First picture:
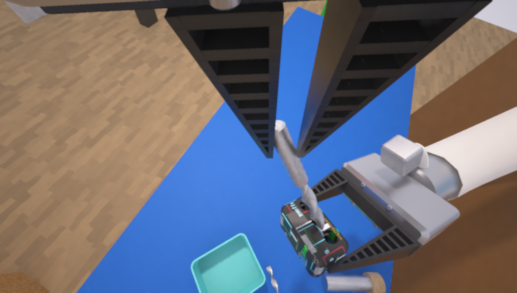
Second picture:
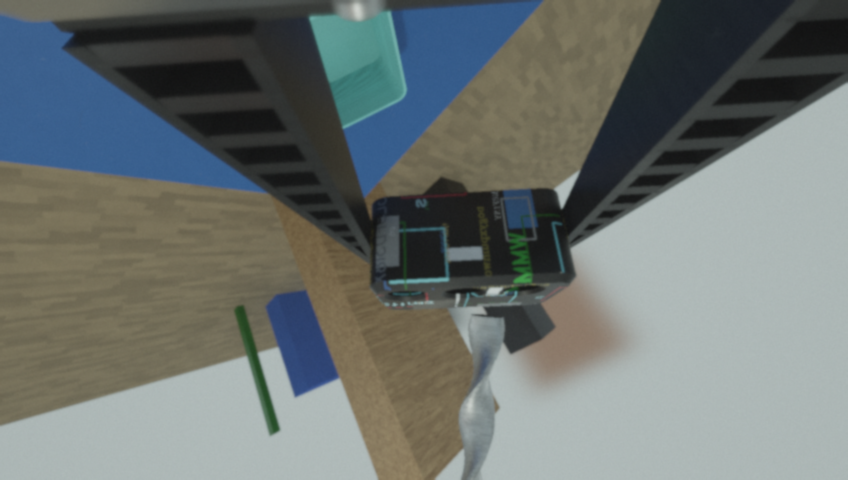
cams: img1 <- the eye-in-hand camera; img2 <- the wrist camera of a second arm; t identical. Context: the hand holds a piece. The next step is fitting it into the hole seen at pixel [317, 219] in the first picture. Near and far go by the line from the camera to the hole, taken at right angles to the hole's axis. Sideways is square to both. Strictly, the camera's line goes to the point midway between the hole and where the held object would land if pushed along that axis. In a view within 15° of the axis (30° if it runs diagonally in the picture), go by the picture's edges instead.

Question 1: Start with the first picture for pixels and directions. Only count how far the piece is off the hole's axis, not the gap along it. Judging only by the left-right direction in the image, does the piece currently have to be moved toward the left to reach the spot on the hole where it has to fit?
Yes
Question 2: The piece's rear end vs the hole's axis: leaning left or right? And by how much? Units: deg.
Left, 19°
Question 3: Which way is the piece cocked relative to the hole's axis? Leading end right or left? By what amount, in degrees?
Right, 19°
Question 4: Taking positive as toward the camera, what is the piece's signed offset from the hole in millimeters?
+7.7 mm
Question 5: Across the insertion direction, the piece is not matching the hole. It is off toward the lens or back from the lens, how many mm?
Toward the lens, 7.7 mm.
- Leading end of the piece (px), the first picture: (320, 224)
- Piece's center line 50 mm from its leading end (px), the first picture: (305, 192)
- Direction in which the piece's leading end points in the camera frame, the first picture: [0.40, 0.71, 0.58]
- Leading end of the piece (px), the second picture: (487, 315)
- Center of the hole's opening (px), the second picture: (463, 293)
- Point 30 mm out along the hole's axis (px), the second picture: (472, 400)
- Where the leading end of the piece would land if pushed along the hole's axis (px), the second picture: (485, 295)
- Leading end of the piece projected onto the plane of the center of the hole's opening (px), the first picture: (319, 227)
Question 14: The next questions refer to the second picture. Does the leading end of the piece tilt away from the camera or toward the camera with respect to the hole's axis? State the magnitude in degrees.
Toward, 18°
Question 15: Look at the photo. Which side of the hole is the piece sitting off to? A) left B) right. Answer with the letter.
B
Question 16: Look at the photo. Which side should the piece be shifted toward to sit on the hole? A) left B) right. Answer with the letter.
A
